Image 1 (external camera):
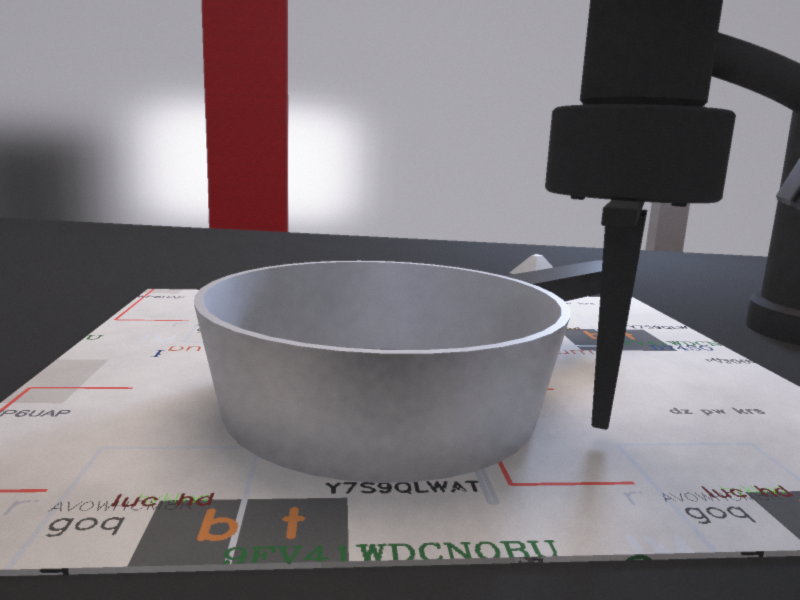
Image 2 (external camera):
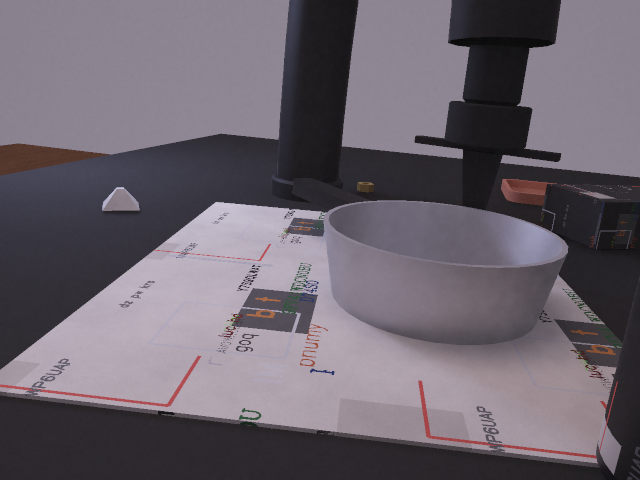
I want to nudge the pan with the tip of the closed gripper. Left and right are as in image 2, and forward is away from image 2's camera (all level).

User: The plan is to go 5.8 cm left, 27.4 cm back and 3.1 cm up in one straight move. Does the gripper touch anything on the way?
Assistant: Yes
